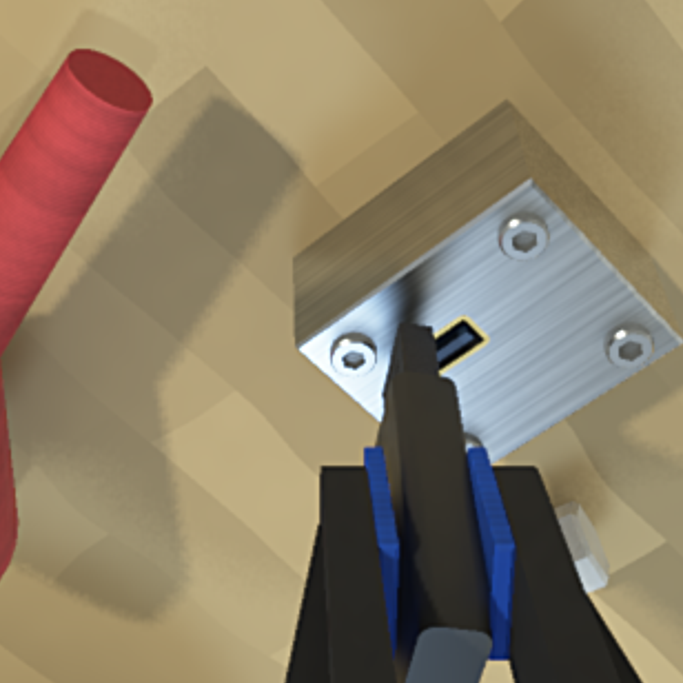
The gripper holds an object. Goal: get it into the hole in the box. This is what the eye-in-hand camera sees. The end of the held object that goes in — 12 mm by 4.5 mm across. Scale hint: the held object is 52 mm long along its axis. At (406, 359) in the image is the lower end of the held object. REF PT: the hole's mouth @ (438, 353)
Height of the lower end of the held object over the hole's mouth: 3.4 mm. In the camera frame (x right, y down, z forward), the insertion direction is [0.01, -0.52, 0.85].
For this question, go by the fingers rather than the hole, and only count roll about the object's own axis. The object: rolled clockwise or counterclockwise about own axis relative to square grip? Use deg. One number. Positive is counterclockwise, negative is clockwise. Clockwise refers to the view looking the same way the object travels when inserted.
-8.6
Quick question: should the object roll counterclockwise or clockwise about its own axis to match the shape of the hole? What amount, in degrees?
39.2 degrees clockwise
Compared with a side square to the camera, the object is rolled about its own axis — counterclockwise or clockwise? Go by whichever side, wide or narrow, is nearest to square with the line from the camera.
Clockwise
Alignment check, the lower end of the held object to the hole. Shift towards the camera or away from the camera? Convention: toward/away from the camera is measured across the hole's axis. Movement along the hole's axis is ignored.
Away
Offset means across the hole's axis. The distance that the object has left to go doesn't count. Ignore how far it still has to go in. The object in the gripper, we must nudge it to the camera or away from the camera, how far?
Away from the camera, 2.4 mm.
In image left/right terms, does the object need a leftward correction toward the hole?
No
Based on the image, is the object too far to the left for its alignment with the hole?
Yes
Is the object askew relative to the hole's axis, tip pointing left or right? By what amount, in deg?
0.3 degrees right
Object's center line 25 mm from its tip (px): (422, 491)
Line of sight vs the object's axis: 37.6 degrees
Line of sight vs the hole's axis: 38.1 degrees
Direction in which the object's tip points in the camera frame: [0.01, -0.51, 0.86]
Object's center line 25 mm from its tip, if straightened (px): (423, 493)
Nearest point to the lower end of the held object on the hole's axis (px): (440, 369)
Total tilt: 0.7 degrees
